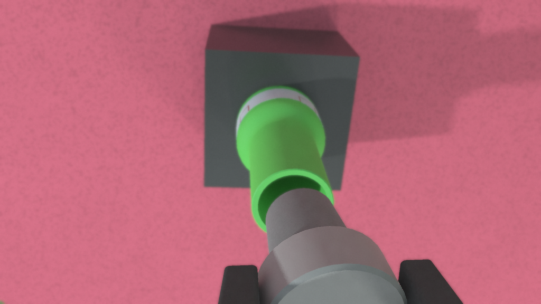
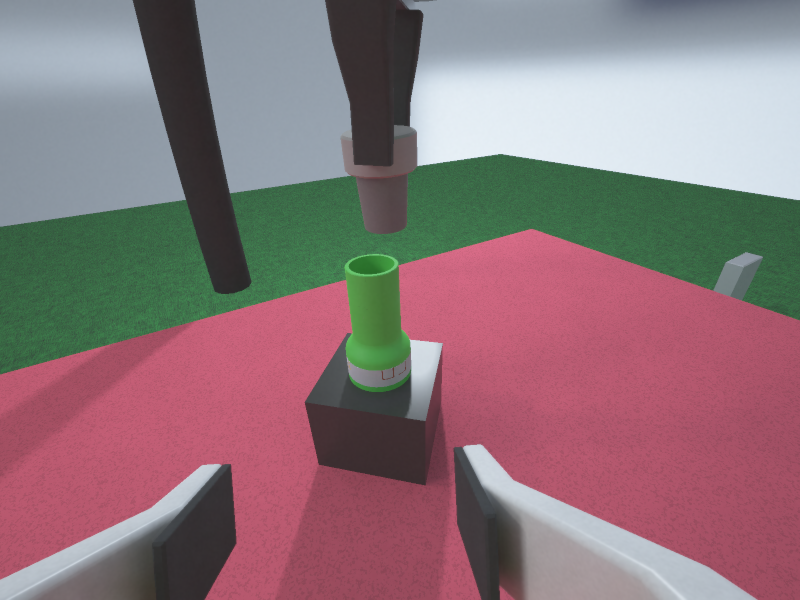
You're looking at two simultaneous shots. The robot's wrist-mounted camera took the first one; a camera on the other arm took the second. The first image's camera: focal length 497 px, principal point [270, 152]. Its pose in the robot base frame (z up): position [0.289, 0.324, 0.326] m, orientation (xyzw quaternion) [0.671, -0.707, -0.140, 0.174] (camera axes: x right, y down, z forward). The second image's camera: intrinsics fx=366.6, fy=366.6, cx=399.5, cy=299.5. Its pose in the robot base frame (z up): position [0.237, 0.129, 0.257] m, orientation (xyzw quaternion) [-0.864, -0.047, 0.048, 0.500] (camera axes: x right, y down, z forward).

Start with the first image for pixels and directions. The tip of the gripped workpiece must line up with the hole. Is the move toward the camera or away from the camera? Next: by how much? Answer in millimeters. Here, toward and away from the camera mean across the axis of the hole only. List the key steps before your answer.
The first image: tip at [300, 218], hole at [293, 206]
The second image: tip at [385, 225], hole at [371, 264]
Let g be the gap along the axis, d the offset away from the first image's camera, and s the offset to the right in the first image
s ≈ 1.6 mm
In the first image it looks 4.2 mm out along the axis: 0.54 g + 0.84 d - 0.01 s = 4.2
In the second image it looks 19.4 mm out along the axis: 0.91 g + 0.03 d - 0.4 s = 19.4
Solving: g = 22.3 mm, d = -9.3 mm
Final answer: Away, 9.3 mm
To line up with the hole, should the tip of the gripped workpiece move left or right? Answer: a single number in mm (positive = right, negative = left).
-1.6
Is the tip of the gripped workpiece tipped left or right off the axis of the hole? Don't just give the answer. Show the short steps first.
Tip at [300, 218]
30 mm back along its center line: [322, 283]
If it were straight, that would be at [313, 283]
The difference has a component of 8.6 px right
At about 3.92 px/mm, that's 8.6 / 3.92 = 2.2 mm
Its rear end leans asin(2.2 / 30) = 4° that way, so its tip points left
Final answer: Left
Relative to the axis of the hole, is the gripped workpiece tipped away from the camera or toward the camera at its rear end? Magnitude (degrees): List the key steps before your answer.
Tip at [300, 218]
30 mm back along its center line: [322, 283]
If it were straight, that would be at [313, 283]
The difference has a component of 1.6 px away from the camera
At about 3.05 px/mm, that's 1.6 / 3.05 = 0.5 mm
Its rear end leans asin(0.5 / 30) = 1° that way, so its tip points toward the camera
Final answer: Away, 1°
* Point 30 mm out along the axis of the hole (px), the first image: [302, 258]
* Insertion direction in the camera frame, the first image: [-0.06, -0.43, 0.90]
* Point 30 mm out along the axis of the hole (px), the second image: [367, 210]
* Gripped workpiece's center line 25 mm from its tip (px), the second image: [381, 176]
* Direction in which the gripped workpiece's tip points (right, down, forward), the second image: [0.05, 0.83, 0.56]
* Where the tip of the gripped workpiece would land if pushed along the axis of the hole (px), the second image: [388, 264]
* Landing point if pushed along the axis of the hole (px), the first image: [293, 183]
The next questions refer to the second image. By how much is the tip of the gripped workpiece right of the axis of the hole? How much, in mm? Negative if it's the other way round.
9.0
